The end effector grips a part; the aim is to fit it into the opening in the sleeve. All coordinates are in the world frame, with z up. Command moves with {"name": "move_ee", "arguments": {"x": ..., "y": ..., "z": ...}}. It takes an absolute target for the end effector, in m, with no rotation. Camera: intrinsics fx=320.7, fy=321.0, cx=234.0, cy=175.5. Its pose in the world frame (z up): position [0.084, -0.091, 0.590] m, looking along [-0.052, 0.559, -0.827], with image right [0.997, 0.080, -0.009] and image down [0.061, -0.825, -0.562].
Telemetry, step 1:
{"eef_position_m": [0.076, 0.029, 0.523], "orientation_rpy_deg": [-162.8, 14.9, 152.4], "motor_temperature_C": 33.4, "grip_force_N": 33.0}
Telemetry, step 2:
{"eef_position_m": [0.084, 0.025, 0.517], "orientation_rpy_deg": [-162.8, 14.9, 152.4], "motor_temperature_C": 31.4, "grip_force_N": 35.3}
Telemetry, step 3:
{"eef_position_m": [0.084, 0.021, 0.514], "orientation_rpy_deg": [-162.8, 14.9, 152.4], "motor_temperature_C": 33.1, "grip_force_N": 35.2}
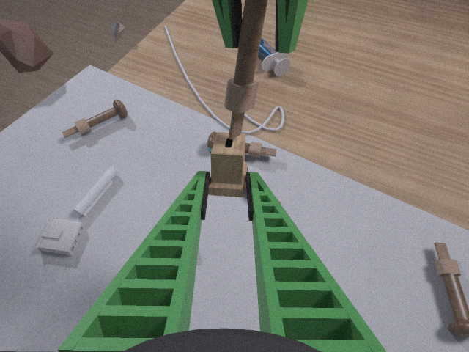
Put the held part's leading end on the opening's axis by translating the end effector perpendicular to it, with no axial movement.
{"name": "move_ee", "arguments": {"x": 0.081, "y": 0.020, "z": 0.514}}
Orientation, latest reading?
[-162.8, 14.9, 152.4]
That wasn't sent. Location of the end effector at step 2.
[0.084, 0.025, 0.517]
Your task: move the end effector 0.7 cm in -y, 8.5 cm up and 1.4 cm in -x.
{"name": "move_ee", "arguments": {"x": 0.070, "y": 0.014, "z": 0.599}}
